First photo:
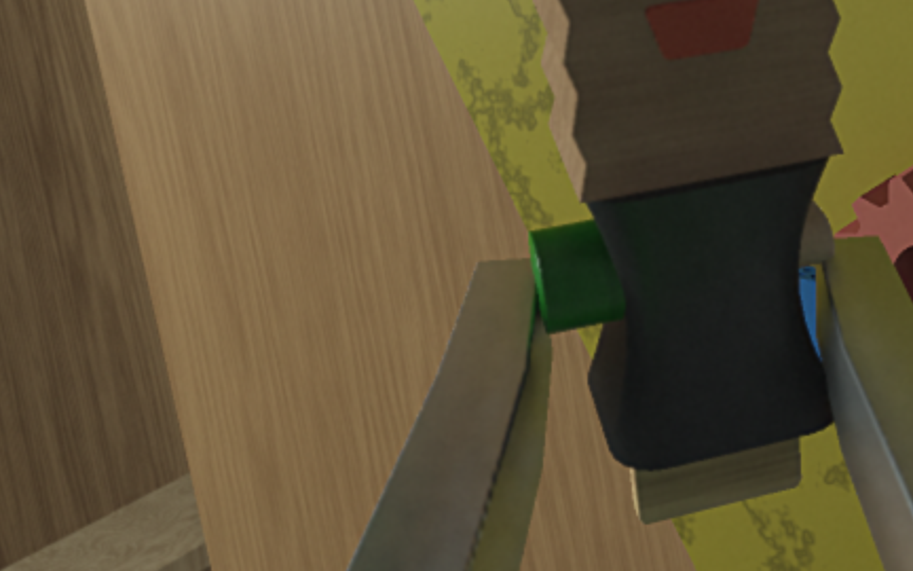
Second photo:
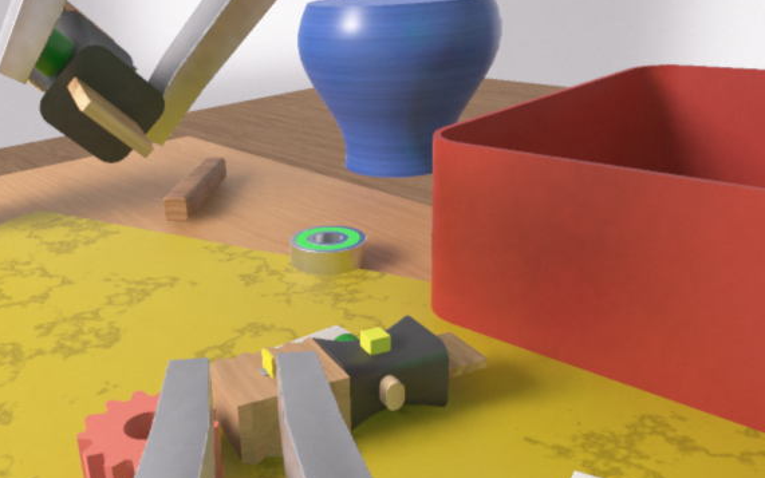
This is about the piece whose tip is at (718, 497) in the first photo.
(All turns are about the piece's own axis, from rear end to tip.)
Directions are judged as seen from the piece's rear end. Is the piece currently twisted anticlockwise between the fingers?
Yes
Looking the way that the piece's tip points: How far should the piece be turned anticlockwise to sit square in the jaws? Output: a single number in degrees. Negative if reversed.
-12.7
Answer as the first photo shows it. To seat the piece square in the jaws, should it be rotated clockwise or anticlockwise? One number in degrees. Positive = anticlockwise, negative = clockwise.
-12.7
